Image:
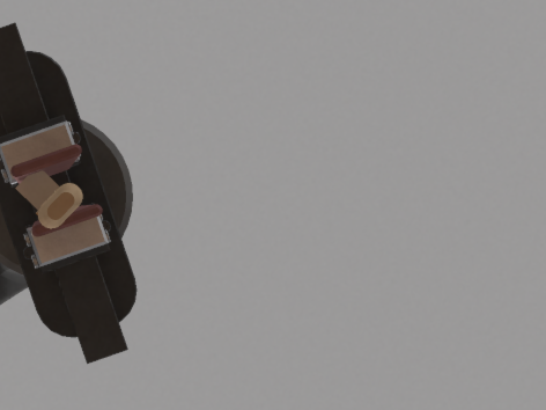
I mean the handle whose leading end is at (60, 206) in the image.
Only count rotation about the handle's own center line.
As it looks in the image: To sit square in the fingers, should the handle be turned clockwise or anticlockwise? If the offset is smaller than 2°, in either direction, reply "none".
Clockwise
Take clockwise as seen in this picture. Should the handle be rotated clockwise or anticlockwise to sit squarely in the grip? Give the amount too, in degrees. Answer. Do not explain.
27° clockwise
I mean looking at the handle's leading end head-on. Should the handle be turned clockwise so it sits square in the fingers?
Yes
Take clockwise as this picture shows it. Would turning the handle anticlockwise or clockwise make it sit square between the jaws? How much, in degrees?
27° clockwise
